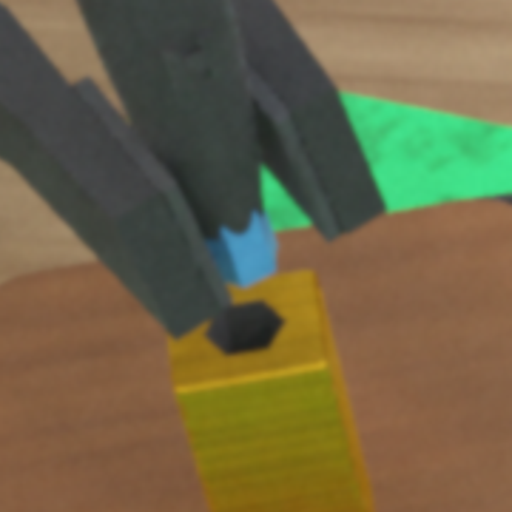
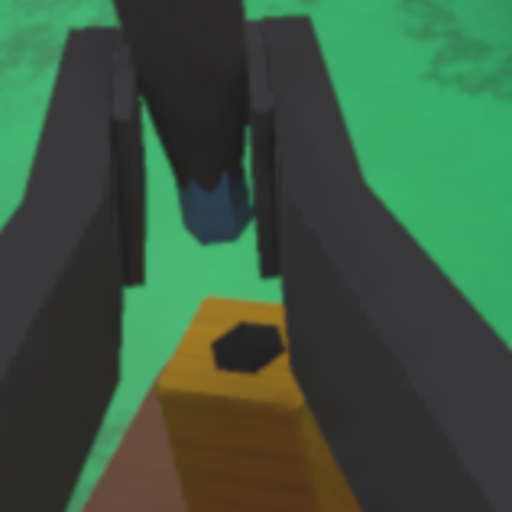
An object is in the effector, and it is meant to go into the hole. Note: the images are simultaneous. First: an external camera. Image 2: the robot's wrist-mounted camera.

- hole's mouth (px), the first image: [244, 327]
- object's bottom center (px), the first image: [245, 262]
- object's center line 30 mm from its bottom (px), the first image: [163, 25]
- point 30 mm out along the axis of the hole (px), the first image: [181, 97]
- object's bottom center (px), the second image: [219, 225]
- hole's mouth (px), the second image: [247, 347]
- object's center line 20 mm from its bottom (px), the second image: [188, 49]
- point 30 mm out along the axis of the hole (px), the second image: [187, 86]
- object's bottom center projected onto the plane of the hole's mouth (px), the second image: [241, 321]
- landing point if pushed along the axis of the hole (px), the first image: [268, 349]
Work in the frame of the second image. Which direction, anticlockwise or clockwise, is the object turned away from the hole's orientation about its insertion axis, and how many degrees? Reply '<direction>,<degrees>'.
anticlockwise,22.6
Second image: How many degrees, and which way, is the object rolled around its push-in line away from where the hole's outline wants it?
22.6° counterclockwise.
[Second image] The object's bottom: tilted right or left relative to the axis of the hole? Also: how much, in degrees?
left, 2.6°
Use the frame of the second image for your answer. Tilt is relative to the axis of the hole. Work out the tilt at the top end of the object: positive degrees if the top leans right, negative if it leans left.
+2.6°
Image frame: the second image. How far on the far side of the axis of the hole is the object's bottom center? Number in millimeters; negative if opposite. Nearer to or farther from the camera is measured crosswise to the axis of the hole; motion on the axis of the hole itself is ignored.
4.0
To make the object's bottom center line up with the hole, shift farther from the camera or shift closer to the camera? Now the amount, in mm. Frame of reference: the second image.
closer, 4.0 mm
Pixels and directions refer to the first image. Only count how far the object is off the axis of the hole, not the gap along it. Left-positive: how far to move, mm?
1.6 mm
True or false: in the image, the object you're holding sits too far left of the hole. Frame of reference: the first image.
False
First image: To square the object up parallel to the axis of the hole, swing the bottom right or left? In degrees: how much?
left, 2.9°
